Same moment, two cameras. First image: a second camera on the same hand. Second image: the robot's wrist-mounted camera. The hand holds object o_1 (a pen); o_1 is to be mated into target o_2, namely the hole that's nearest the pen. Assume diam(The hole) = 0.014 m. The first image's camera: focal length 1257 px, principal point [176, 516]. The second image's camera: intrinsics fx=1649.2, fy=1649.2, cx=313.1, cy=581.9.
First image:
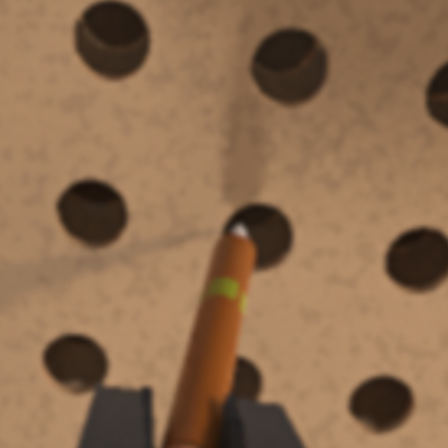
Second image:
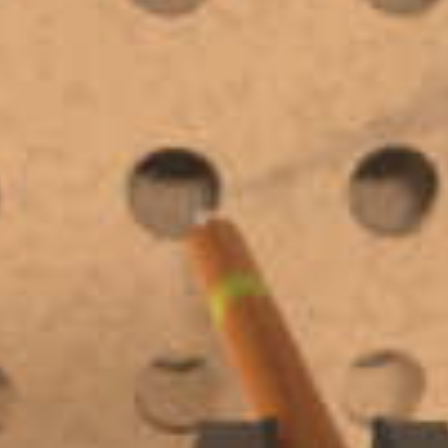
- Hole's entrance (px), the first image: [257, 238]
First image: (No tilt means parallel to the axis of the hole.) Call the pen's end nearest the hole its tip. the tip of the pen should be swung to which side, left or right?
left
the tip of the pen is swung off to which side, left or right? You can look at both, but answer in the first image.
right
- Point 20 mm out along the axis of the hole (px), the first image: [263, 279]
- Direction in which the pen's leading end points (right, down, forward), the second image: [-0.21, -0.52, 0.83]
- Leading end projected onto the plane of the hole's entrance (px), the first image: [239, 224]
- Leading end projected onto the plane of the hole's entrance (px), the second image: [201, 209]
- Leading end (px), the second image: [202, 212]
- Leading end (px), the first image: [239, 226]
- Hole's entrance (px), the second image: [174, 194]
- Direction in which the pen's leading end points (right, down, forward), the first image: [0.12, -0.55, 0.83]
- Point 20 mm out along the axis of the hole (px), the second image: [177, 246]
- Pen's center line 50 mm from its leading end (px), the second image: [265, 353]
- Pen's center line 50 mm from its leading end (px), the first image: [213, 341]
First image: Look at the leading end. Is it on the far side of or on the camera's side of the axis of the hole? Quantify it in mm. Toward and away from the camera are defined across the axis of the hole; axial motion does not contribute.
Camera's side, 3.2 mm
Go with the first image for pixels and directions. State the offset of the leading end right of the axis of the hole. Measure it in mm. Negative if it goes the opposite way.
-3.0
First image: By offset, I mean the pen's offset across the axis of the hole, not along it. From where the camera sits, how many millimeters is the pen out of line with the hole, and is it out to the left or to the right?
3.0 mm, to the left
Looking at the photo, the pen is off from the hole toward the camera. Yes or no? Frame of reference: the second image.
No
